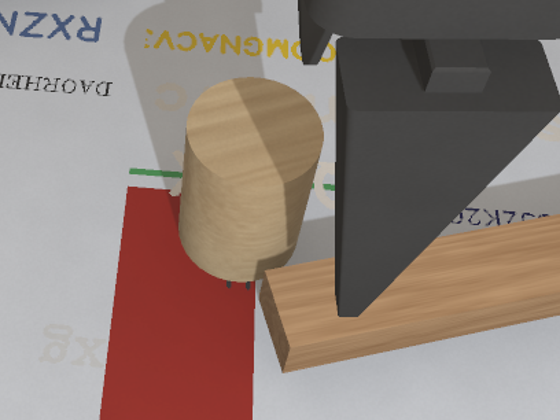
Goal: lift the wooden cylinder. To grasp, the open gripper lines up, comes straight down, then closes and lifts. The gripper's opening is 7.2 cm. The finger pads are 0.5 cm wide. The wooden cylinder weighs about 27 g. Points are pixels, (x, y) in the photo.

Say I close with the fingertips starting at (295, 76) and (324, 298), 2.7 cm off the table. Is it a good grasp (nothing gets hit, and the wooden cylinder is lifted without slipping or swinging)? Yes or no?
No
